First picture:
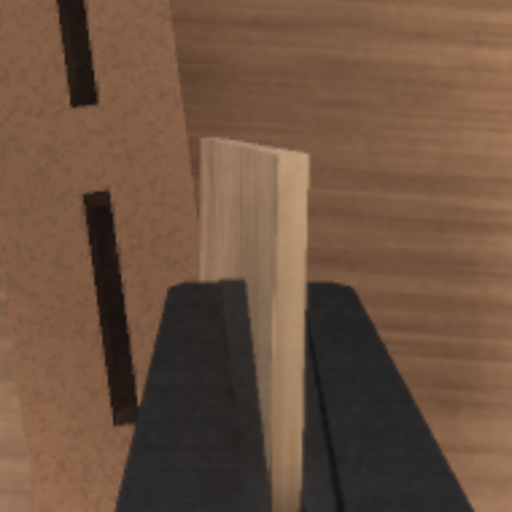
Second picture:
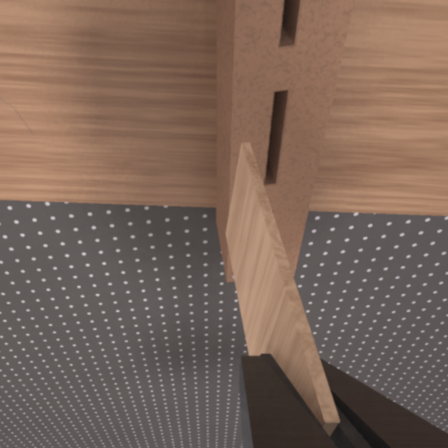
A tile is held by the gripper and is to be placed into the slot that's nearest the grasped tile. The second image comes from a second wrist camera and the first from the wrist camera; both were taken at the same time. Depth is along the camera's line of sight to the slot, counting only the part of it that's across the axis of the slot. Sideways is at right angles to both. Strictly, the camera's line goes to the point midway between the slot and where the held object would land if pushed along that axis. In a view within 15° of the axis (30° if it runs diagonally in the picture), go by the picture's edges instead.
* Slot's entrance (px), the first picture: (111, 308)
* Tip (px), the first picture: (208, 260)
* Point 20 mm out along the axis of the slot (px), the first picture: (107, 311)
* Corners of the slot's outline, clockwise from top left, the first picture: (82, 193), (109, 189), (140, 423), (113, 426)
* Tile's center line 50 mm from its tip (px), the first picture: (242, 311)
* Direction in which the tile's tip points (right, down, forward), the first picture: [0.00, -0.16, 0.99]
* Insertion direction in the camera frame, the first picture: [0.03, -0.05, 1.00]
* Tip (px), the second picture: (236, 191)
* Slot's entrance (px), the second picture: (275, 142)
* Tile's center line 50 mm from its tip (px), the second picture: (266, 311)
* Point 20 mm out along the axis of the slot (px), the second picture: (289, 183)
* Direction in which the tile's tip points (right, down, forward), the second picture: [0.01, -0.72, 0.69]
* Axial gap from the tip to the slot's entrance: 15.3 mm
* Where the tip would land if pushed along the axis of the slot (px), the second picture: (229, 161)
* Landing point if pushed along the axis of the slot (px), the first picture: (204, 262)
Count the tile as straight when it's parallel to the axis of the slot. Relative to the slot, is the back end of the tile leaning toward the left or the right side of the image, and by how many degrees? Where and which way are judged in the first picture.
Toward the right side, 2 degrees
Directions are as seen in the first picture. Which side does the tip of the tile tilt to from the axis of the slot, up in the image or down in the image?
Up
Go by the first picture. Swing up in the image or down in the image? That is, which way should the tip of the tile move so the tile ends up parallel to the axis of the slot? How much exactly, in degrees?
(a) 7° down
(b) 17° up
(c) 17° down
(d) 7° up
a
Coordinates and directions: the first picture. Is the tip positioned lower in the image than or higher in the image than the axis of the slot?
Higher
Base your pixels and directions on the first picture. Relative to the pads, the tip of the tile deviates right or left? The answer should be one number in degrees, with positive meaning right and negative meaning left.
0
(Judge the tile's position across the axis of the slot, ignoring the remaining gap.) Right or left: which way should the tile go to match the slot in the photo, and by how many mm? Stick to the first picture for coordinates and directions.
Left, 13.6 mm
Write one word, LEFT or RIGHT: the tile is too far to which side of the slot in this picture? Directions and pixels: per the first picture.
RIGHT
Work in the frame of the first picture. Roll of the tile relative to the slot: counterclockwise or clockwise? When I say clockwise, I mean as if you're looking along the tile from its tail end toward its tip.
Clockwise
